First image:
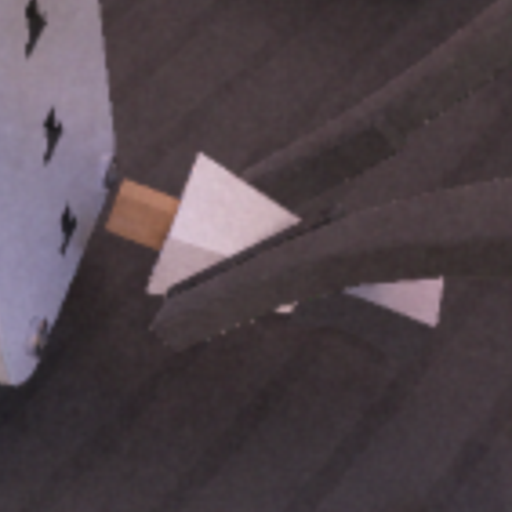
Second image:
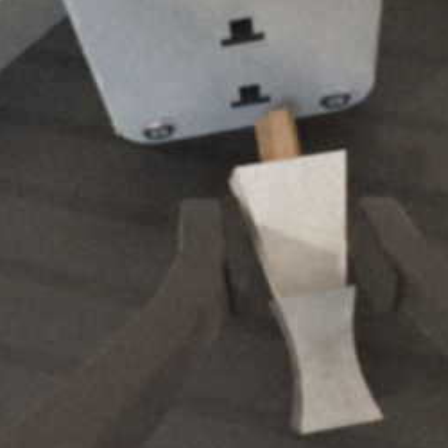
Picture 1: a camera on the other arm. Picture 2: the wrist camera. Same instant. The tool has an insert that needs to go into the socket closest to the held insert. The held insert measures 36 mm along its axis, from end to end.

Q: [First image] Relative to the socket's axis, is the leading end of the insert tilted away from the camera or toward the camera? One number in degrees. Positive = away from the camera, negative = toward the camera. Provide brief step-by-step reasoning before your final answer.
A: If it were straight, the insert would be seen about 75° from end-on
It's seen about 89° from end-on
Its tail end leans 89 - 75 = 14° away from the camera, so its leading end points toward the camera
=> -14
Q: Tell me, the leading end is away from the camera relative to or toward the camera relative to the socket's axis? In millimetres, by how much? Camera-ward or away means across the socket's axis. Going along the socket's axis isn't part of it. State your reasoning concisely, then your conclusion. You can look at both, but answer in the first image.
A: The first image: leading end at (116, 200), socket at (67, 225)
The second image: leading end at (275, 114), socket at (249, 95)
Let g be the gap along the axis, d the offset away from the first image's camera, and s the offset downward in the first image
s ≈ -3.8 mm
In the first image it looks 4.6 mm out along the axis: 0.96 g + 0.29 d = 4.6
In the second image it looks 2.6 mm across the axis (right is positive): 0.58 d - 0.82 s = 2.6
Solving: g = 5.1 mm, d = -0.9 mm
=> 0.9 mm toward
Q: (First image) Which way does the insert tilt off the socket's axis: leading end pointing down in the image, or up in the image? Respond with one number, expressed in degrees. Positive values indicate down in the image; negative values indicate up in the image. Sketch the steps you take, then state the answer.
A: Leading end at (116, 200)
30 mm back along its center line: (377, 300)
If it were straight, that would be at (395, 253)
The difference has a component of 49.7 px down in the image
At about 9.52 px/mm, that's 49.7 / 9.52 = 5.2 mm
Its tail end leans asin(5.2 / 30) = 10° that way, so its leading end points up in the image
=> -10
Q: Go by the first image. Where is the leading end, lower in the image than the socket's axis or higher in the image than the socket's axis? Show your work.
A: Leading end at (116, 200), socket at (67, 225)
Gap along the axis ≈ 5.0 mm
Pushed straight in, it lands at (71, 191)
Its miss has a component of 34.9 px up in the image
Scale that way ≈ 9.31 px/mm
Offset = 34.9 / 9.31 = 3.7 mm
=> higher
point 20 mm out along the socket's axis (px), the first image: (247, 262)
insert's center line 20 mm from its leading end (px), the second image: (307, 280)
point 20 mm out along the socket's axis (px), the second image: (279, 241)
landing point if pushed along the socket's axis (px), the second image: (267, 80)
